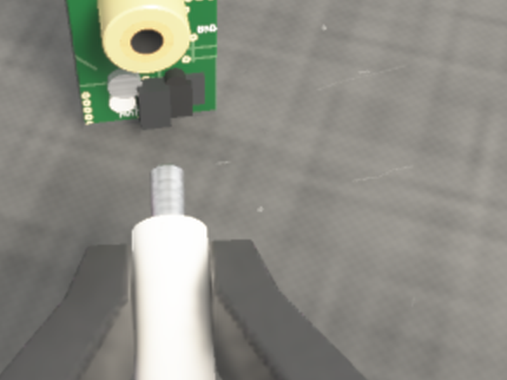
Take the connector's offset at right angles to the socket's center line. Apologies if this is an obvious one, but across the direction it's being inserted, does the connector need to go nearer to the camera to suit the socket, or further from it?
nearer

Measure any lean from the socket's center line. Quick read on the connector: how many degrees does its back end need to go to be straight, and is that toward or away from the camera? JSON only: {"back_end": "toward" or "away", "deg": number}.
{"back_end": "toward", "deg": 10}

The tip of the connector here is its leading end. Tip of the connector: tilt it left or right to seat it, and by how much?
Left by 6°

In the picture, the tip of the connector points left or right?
right
